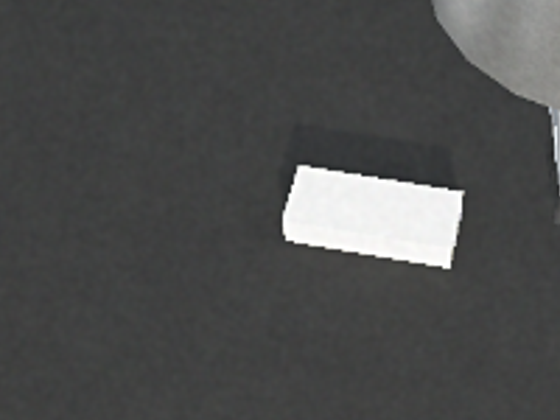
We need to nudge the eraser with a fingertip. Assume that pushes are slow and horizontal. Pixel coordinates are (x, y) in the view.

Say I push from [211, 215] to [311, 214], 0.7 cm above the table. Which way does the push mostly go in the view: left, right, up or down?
right

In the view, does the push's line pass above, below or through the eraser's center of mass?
Through it

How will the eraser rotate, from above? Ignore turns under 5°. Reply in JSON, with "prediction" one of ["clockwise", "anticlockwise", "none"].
{"prediction": "none"}
